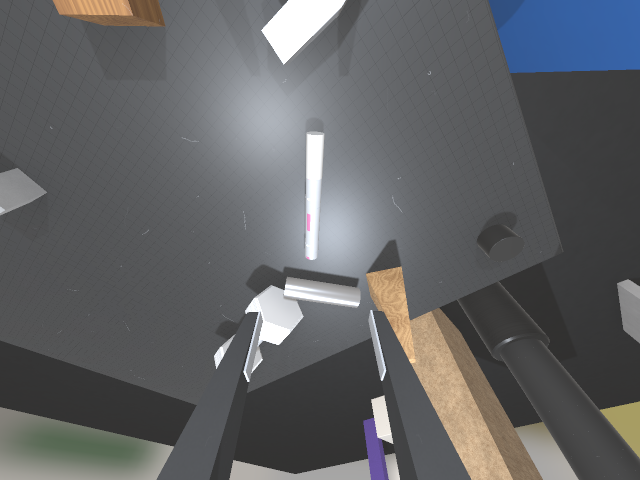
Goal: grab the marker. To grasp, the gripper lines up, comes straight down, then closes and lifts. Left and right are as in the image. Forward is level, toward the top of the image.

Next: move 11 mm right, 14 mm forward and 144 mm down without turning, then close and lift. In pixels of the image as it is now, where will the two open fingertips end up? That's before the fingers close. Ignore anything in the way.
[298, 187] and [355, 187]

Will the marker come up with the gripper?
Yes.

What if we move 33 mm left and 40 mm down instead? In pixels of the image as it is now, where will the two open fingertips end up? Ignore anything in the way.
[225, 266] and [310, 266]

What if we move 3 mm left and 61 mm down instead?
[273, 248] and [350, 247]

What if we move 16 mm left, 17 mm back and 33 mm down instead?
[251, 290] and [334, 290]
